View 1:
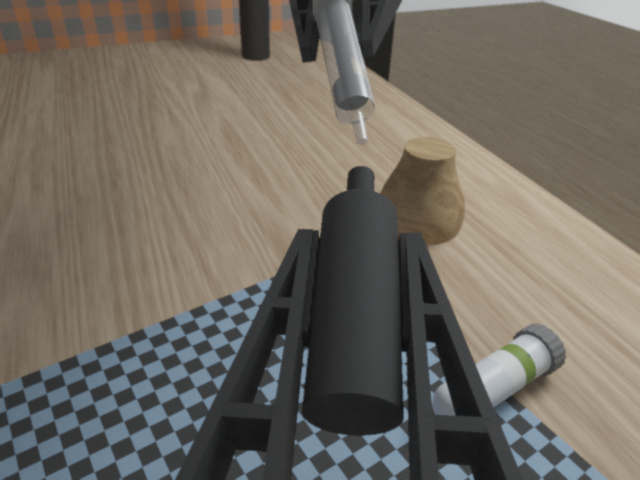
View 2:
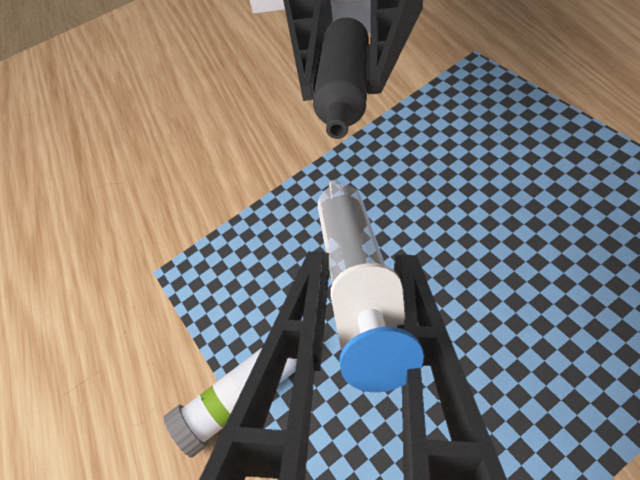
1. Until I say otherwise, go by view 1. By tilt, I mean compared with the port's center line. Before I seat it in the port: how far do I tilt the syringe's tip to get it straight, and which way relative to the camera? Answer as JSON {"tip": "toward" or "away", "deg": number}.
{"tip": "toward", "deg": 13}
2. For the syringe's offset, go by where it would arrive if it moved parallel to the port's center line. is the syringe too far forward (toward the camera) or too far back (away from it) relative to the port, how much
too far back, 6.3 mm
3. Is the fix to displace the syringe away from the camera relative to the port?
No
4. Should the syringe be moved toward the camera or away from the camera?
toward the camera
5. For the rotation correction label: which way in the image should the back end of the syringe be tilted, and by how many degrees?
Right, 12°
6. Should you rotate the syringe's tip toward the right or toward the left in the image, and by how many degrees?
Toward the left, 12°
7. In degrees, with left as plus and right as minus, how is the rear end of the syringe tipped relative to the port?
+12°
